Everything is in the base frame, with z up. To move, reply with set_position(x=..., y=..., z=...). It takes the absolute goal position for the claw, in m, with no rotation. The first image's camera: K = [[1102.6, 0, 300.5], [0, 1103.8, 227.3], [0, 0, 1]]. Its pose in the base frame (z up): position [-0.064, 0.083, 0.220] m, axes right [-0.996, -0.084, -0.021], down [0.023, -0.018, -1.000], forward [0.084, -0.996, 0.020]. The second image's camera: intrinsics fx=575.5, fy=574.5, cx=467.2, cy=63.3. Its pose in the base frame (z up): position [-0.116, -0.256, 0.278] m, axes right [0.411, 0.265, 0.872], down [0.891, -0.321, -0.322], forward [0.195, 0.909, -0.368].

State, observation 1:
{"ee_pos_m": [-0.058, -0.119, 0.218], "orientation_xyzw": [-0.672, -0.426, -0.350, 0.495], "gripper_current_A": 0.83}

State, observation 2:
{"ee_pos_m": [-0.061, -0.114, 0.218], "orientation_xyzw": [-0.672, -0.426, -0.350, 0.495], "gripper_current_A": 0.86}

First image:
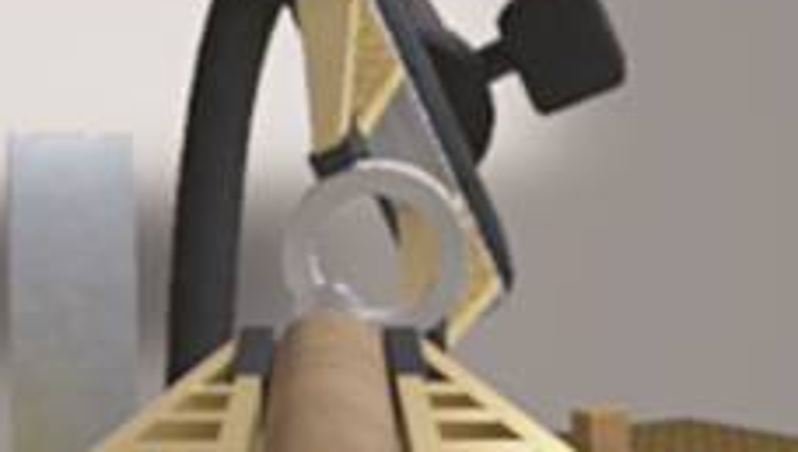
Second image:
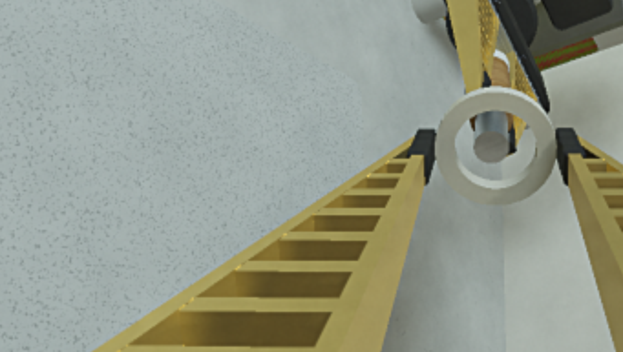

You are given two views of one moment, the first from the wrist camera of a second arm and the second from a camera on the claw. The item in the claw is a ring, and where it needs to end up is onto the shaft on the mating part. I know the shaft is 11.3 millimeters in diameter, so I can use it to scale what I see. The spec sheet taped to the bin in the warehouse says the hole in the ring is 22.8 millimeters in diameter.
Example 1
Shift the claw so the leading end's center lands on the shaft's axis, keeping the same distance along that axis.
set_position(x=-0.052, y=-0.115, z=0.213)
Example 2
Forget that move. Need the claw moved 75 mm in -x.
set_position(x=-0.136, y=-0.114, z=0.218)
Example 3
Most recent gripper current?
0.86 A
